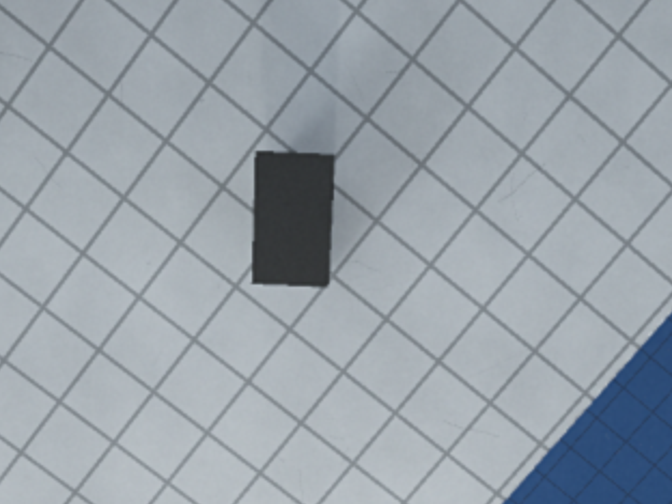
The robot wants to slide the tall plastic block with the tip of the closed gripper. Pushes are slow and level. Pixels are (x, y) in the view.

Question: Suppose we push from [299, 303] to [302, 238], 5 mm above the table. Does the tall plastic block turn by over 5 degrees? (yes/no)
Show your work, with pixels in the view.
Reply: In the view, it goes mostly up.
The center of mass is at [298, 219].
The push's line passes through the center of mass.
Pushing up, through the center of mass, slides it with almost no turn.
Answer: no
